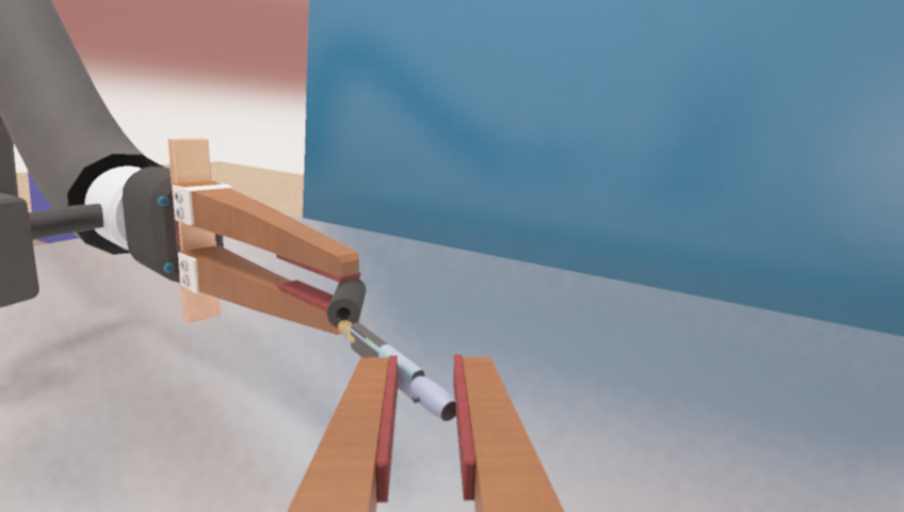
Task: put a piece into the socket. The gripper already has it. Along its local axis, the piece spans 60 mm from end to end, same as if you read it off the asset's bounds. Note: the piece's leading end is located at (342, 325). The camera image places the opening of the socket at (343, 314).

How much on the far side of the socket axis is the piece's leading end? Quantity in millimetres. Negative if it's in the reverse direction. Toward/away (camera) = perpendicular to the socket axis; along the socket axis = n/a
2
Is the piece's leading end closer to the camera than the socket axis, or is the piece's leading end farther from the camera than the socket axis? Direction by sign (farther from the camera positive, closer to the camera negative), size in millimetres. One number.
2
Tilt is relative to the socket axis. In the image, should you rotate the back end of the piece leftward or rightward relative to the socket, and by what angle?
Leftward, 31°
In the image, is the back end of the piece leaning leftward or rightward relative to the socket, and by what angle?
Rightward, 31°
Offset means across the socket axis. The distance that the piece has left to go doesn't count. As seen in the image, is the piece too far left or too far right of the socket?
Too far right
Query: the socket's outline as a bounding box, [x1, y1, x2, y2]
[336, 307, 350, 320]
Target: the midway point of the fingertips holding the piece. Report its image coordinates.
(425, 369)
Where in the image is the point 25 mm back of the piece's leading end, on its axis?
(379, 355)
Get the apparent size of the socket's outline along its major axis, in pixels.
15
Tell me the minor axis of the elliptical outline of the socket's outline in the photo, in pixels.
13
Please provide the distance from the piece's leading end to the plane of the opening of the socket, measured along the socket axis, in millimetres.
6
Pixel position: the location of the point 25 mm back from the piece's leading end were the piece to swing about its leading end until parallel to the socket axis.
(331, 360)
